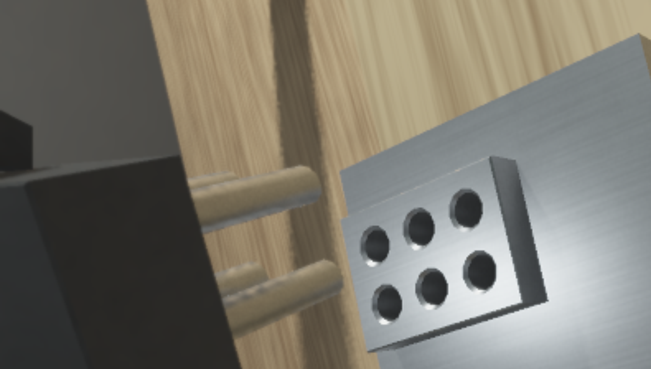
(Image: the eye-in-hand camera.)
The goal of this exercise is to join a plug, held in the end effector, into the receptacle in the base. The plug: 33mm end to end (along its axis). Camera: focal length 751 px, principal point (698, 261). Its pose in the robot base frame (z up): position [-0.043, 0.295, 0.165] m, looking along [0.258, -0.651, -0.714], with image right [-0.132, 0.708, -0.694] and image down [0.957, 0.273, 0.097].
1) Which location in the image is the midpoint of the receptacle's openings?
(425, 258)

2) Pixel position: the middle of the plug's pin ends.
(243, 234)

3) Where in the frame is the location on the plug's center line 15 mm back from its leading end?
(130, 268)

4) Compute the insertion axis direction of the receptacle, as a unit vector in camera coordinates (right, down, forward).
[0.41, 0.00, 0.91]

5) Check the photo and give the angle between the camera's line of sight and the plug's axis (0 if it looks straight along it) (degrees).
50.1

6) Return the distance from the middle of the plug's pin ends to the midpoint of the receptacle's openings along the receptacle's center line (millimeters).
45

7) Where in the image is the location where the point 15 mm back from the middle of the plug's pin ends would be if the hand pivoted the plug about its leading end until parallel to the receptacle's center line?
(114, 230)

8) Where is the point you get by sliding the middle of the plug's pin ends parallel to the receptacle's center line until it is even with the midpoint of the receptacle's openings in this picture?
(478, 242)

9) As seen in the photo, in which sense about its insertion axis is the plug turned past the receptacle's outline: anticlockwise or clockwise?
clockwise

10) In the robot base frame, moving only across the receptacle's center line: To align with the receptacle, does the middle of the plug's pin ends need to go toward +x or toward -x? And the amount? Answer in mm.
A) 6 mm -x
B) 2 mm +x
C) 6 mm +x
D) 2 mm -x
C

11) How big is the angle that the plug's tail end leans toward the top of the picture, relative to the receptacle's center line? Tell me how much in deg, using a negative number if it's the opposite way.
-16.6

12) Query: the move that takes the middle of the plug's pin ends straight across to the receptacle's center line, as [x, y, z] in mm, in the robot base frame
[5.7, -11.0, 4.7]

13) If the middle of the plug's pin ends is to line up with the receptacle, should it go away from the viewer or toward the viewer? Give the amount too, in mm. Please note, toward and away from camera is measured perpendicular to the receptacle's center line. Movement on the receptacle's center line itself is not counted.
13 mm away

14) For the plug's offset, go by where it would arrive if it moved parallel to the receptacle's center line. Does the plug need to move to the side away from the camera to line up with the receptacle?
Yes

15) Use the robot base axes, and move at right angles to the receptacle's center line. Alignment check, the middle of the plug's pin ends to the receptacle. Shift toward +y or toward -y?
-y

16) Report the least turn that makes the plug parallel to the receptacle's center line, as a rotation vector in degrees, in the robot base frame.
[10, -14, 6]

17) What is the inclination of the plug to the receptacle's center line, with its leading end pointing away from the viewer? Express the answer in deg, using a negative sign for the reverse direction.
6.9

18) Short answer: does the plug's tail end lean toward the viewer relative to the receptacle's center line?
yes
